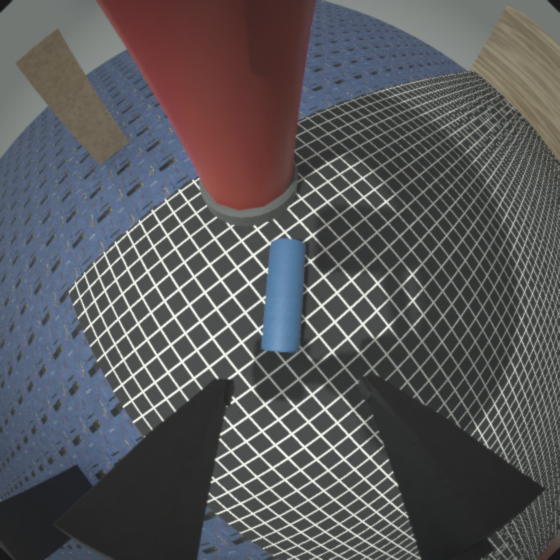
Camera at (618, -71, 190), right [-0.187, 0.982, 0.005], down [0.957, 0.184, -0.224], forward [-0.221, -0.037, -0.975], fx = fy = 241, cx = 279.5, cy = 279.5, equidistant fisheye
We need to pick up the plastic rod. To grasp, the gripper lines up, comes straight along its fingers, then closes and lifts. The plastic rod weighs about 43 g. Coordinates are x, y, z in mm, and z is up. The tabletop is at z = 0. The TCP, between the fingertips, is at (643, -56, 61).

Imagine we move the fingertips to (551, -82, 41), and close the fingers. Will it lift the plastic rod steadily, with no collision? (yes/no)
no
